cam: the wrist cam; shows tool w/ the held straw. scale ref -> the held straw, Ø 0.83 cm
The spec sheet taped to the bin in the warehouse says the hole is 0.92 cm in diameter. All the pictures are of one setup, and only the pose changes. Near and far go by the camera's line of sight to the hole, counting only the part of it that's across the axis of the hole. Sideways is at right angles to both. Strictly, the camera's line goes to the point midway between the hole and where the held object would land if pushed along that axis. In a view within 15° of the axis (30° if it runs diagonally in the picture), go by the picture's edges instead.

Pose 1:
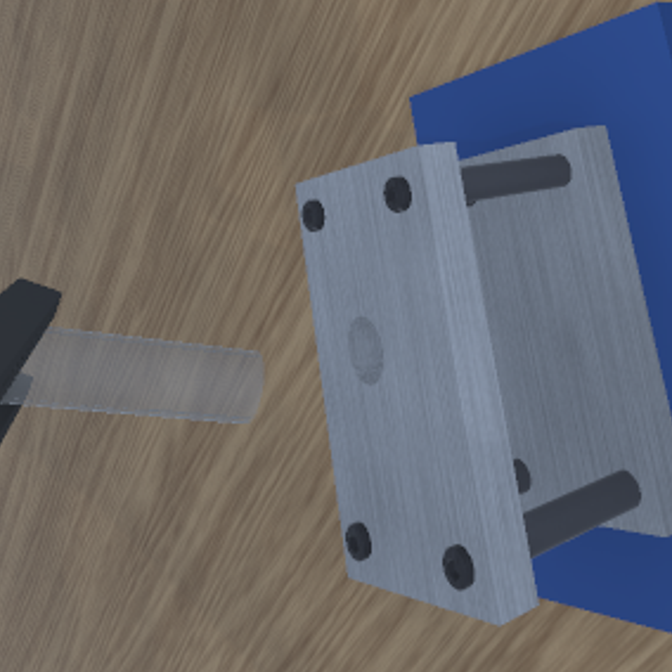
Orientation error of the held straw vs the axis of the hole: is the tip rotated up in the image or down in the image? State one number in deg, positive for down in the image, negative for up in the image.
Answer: +18
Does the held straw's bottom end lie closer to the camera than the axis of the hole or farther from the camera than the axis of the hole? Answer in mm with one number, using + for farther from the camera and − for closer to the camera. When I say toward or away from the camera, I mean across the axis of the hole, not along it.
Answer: -4
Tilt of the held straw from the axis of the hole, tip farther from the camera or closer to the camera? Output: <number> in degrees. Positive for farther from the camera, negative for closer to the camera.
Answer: -5
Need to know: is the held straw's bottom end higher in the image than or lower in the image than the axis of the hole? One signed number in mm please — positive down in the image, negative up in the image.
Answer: +1
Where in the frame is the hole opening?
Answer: (365, 350)

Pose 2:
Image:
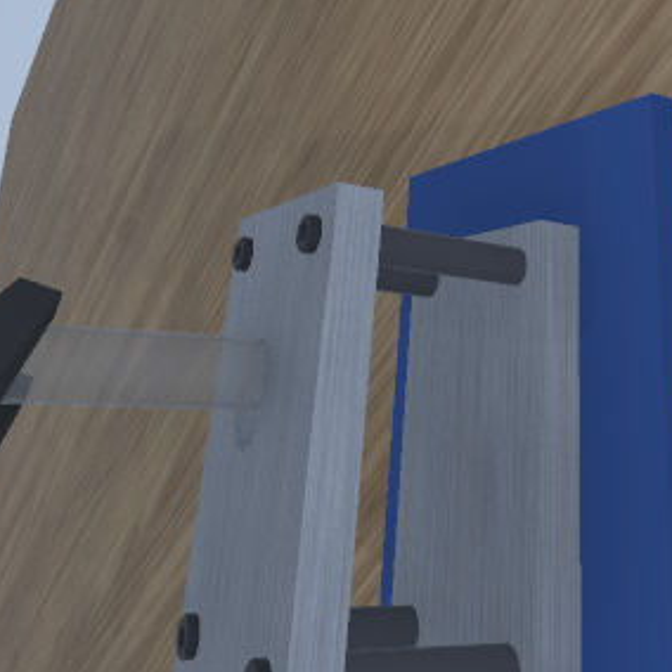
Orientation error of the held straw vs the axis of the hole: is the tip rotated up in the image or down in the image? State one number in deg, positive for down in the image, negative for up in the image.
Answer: -2
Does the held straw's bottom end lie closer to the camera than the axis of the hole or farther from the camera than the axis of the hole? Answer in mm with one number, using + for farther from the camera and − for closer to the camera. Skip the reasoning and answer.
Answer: -5
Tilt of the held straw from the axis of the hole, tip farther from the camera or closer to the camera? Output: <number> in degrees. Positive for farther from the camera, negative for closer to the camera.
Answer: -7
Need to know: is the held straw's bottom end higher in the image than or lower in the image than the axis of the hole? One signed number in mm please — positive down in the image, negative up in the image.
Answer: -4
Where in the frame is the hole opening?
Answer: (247, 409)

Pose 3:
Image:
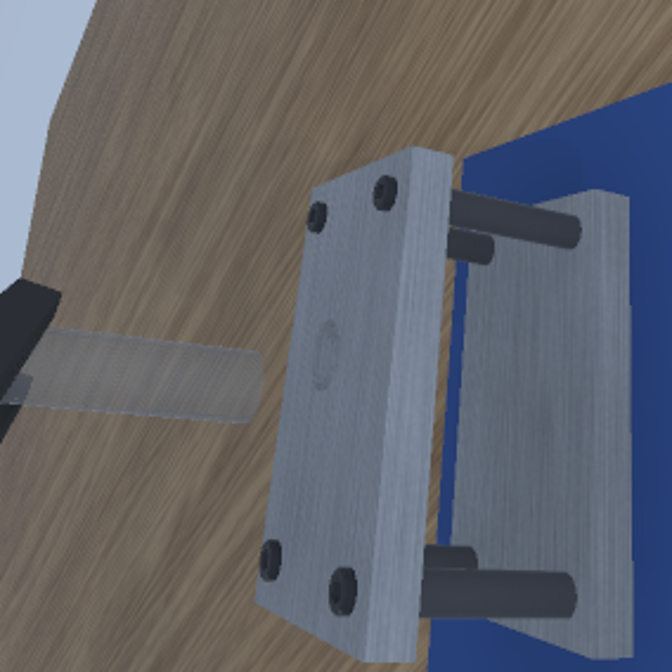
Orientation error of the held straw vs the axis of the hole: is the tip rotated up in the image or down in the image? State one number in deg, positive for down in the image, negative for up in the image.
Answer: 0
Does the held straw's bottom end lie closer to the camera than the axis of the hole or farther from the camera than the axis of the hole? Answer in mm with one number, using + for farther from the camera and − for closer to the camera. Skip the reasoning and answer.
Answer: -6
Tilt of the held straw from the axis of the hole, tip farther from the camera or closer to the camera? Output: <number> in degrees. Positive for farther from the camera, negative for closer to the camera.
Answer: 0
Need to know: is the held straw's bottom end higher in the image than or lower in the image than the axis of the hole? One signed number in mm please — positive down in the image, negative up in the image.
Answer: +5
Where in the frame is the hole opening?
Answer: (324, 355)

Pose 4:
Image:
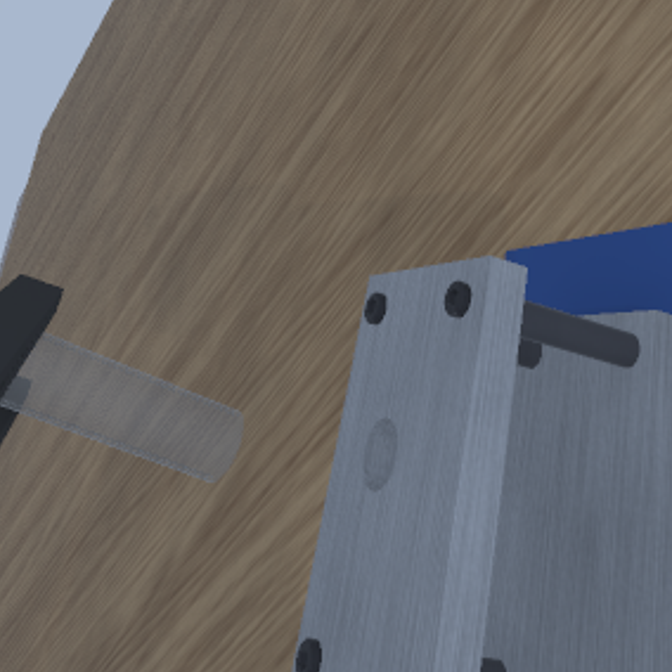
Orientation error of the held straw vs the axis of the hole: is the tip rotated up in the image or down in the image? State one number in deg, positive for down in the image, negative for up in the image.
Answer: +8
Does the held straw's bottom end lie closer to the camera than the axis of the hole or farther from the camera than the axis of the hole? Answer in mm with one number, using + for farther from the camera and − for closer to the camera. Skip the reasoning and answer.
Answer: -3
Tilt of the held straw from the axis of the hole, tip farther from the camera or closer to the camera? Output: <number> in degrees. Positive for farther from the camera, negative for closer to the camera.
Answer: +4
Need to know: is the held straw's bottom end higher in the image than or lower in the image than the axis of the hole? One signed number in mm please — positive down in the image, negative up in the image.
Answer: +3
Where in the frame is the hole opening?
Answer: (379, 454)

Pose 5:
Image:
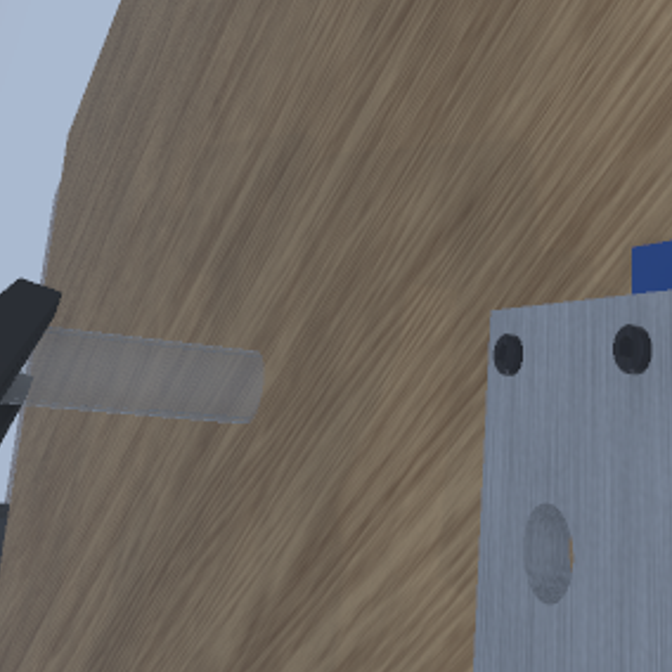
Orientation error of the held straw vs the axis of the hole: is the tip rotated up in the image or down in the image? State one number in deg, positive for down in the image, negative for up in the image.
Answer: 0
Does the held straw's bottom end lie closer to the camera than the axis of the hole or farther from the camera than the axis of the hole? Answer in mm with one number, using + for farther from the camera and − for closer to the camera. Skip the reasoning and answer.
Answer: +27
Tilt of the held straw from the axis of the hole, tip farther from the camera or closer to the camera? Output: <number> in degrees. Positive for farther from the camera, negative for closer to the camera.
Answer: 0
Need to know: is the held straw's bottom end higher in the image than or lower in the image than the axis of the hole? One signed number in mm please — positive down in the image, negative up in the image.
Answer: -15
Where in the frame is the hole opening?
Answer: (547, 552)

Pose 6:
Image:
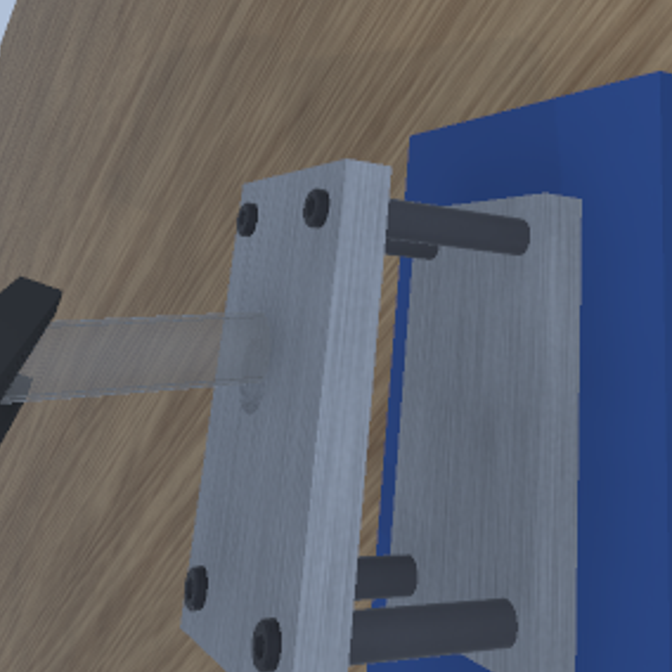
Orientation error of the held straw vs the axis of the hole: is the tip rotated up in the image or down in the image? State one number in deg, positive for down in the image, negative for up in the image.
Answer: -7
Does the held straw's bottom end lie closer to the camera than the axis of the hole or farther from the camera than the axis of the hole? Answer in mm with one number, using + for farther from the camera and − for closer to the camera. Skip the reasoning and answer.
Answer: -3
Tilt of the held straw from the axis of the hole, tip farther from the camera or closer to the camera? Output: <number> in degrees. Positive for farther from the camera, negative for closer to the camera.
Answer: -5
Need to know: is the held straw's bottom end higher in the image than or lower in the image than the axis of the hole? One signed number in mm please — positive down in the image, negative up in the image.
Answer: -3
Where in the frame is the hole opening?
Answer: (253, 374)

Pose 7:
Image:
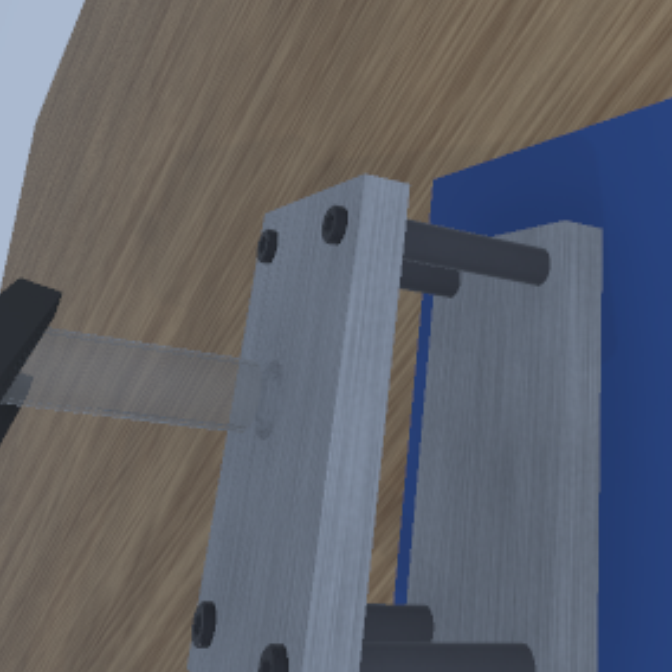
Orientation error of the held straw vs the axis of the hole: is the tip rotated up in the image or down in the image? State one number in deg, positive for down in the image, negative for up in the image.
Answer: +1
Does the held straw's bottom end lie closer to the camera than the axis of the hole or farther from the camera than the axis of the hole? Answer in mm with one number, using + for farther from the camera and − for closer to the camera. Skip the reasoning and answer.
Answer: 0
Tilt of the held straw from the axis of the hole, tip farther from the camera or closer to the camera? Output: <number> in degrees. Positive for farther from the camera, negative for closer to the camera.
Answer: +1
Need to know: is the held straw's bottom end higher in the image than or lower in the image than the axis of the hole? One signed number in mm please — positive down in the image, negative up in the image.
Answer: 0
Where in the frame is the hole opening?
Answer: (268, 399)

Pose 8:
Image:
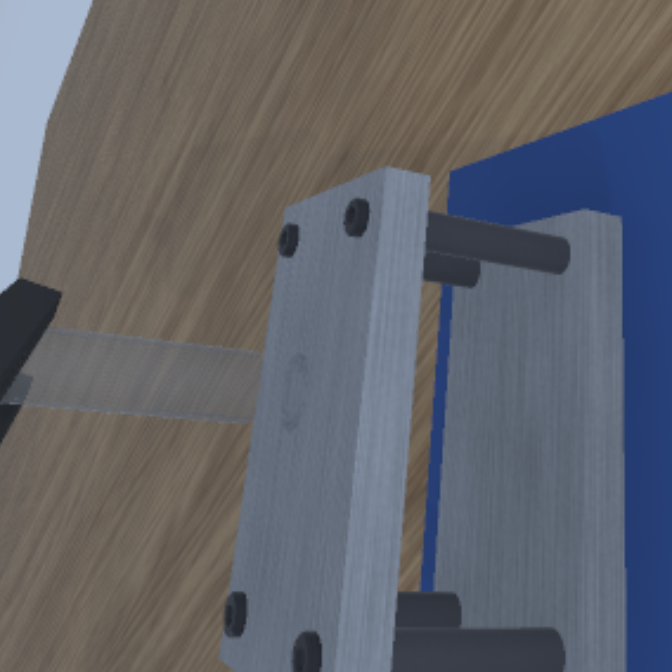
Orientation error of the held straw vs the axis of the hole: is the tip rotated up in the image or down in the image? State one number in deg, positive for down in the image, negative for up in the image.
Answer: 0
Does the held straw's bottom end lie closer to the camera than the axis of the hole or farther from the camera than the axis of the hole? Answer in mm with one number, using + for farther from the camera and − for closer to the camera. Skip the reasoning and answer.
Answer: 0
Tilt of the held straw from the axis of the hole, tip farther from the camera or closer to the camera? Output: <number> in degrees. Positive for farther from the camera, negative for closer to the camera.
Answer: 0
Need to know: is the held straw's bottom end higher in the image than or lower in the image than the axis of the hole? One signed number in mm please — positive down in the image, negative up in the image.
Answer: 0
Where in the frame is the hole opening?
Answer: (294, 391)
